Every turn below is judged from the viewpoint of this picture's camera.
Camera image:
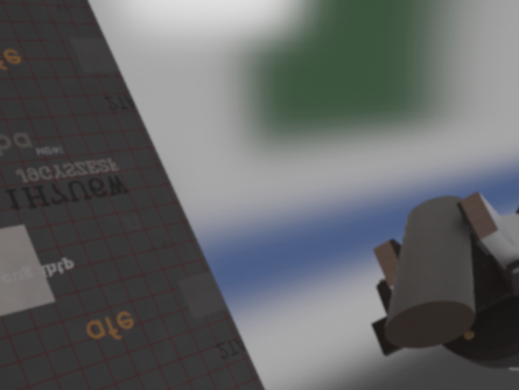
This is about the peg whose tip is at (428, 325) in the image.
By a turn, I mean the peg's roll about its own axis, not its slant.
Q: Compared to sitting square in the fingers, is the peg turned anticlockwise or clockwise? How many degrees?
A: Clockwise, 11 deg
